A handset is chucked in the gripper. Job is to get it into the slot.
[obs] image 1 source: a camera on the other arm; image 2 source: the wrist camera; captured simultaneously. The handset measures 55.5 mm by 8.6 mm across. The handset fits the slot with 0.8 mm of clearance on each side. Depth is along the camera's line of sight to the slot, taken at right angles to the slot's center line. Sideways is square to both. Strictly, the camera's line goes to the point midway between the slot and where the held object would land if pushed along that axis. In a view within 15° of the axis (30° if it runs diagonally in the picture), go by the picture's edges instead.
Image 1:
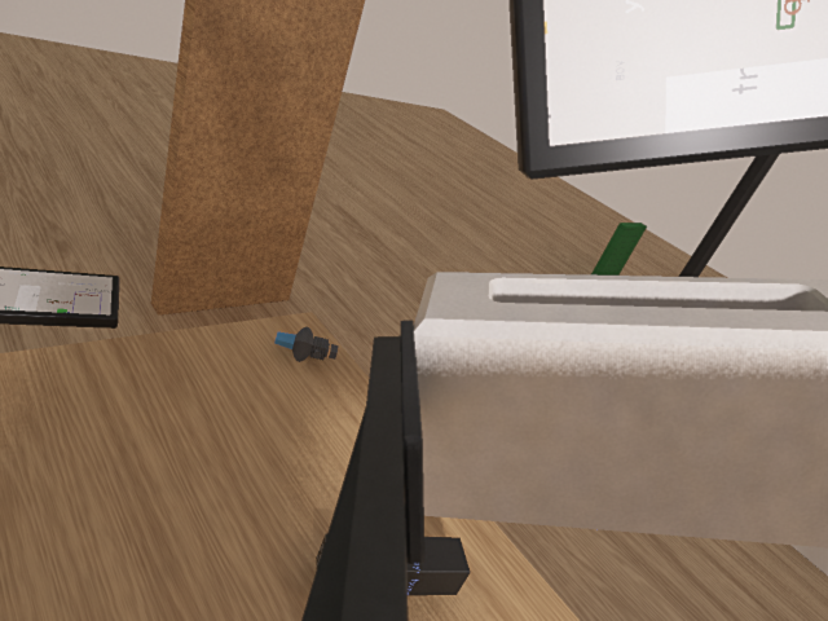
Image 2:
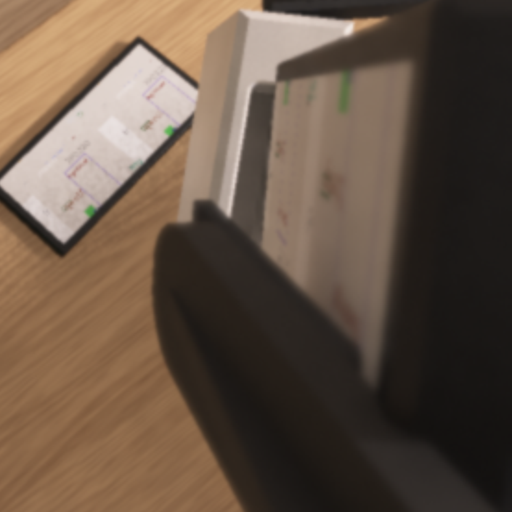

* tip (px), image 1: (692, 161)
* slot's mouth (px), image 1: (651, 293)
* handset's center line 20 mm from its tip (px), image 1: (695, 27)
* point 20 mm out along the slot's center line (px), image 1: (668, 183)
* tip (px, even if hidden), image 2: (286, 197)
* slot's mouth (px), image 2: (255, 205)
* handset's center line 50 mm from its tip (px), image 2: (318, 236)
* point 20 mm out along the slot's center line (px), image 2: (278, 210)
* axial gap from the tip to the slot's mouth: 23.7 mm
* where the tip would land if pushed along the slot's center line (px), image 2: (258, 192)
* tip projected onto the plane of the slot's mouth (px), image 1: (669, 294)
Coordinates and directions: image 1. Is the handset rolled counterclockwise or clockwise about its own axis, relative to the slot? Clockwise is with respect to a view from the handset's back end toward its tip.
counterclockwise
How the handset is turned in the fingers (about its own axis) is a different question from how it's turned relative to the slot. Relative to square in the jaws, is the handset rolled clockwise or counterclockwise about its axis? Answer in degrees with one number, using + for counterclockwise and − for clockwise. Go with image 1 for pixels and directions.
-5
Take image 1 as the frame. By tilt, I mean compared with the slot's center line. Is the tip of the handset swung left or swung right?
It's swung right.
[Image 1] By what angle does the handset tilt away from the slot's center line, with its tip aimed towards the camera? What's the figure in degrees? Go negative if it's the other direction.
7
